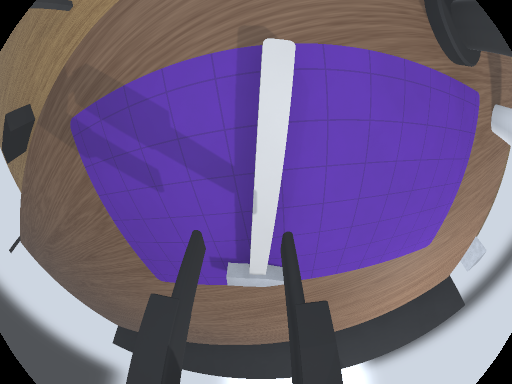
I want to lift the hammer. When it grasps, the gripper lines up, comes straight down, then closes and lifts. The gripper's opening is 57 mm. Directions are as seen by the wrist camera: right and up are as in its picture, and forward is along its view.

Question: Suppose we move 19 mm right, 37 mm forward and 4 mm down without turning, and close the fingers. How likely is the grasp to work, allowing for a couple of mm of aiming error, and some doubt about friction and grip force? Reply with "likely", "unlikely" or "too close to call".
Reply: likely

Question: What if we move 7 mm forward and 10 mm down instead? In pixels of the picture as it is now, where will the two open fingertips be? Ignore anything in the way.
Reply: (207, 249) and (279, 251)
